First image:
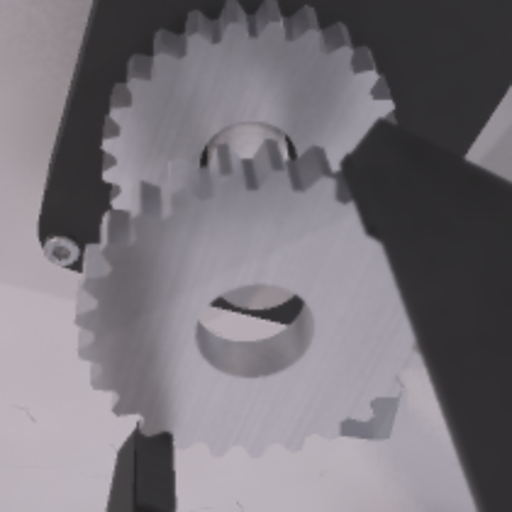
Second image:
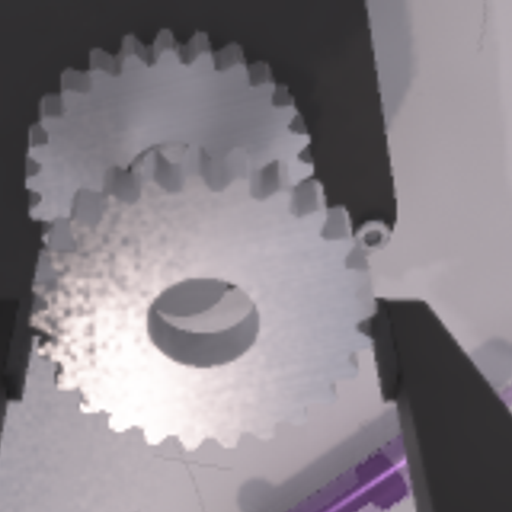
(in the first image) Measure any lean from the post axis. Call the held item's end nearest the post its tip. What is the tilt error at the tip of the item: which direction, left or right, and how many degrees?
Left, 3°

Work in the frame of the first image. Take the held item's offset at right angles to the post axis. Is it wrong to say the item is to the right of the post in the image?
Yes

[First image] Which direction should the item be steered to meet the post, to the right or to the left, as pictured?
It should be steered to the right.

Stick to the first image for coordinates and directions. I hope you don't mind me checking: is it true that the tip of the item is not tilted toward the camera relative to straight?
Yes

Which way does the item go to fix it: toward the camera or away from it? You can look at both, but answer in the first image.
Toward the camera, 2 mm.

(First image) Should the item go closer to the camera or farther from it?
Closer
